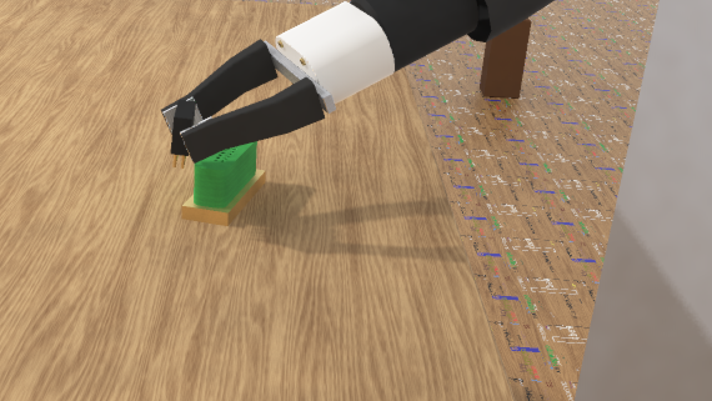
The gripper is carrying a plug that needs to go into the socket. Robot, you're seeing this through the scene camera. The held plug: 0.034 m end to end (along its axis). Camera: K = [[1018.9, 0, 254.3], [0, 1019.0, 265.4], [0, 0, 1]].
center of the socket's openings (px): (225, 154)
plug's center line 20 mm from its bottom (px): (183, 130)
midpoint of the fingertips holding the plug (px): (177, 136)
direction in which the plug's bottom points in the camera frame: [-0.13, 0.87, 0.48]
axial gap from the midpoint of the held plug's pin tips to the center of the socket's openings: 7.6 mm
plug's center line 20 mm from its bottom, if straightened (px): (180, 129)
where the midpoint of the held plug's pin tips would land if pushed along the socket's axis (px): (180, 170)
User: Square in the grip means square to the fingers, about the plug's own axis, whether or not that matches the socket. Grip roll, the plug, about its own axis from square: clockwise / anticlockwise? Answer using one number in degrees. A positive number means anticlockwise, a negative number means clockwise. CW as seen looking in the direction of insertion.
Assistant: -24
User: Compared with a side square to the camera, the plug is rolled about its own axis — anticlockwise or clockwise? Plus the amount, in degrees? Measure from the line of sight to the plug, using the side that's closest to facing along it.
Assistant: 3° clockwise
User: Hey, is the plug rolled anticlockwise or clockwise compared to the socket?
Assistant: anticlockwise
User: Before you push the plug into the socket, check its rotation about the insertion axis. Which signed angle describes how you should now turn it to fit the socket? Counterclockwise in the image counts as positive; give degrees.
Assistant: -16°
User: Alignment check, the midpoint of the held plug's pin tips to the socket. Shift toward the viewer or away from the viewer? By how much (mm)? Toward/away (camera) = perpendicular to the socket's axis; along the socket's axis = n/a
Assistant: Can't tell exactly from this view: somewhere between 28.0 mm away and 39.0 mm away. A closer look or another angle would help.
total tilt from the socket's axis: 6°
